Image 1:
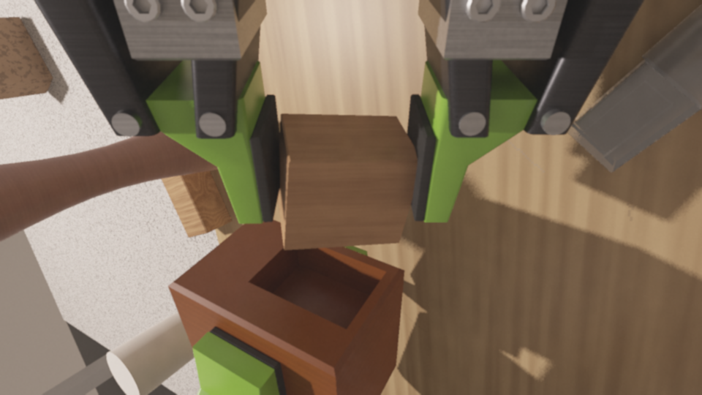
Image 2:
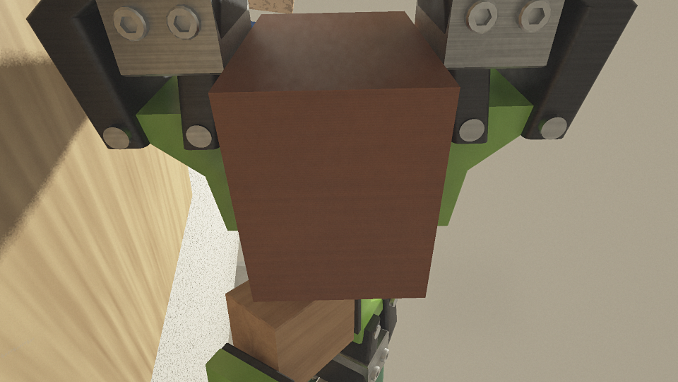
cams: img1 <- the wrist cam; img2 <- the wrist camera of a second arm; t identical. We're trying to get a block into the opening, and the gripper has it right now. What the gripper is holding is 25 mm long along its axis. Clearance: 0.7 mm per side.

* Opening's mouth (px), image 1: (317, 276)
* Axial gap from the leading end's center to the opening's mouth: 13.0 mm
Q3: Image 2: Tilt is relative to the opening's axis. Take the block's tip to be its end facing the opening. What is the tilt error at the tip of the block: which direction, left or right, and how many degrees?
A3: Right, 2°
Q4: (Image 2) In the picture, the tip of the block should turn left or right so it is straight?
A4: left
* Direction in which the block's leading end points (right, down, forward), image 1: [-0.14, 0.77, 0.63]
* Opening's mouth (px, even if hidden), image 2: (324, 242)
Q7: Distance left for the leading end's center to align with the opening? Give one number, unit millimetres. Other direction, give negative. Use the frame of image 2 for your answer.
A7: -8.9
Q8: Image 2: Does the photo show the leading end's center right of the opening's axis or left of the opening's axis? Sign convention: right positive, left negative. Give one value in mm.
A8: -8.9
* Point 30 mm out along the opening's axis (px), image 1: (309, 180)
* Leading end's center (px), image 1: (336, 219)
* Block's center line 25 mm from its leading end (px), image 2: (296, 351)
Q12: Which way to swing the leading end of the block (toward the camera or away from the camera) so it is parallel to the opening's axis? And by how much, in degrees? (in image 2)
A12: Toward, 9°
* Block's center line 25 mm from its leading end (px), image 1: (349, 136)
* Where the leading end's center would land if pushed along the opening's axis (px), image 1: (337, 256)
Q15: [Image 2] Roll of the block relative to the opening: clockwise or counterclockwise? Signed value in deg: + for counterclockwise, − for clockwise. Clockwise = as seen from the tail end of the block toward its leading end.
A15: 42
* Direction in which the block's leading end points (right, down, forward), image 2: [0.00, -0.90, -0.44]
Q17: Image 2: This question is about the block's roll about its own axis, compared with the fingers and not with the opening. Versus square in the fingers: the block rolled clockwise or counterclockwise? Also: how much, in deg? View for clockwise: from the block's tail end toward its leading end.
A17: Counterclockwise, 11°
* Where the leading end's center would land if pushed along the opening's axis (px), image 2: (287, 245)
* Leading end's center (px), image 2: (292, 282)
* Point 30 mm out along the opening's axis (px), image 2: (328, 320)
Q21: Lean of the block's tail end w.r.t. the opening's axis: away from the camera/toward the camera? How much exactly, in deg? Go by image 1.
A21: Toward, 5°
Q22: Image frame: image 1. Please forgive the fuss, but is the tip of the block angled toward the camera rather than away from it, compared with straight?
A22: No
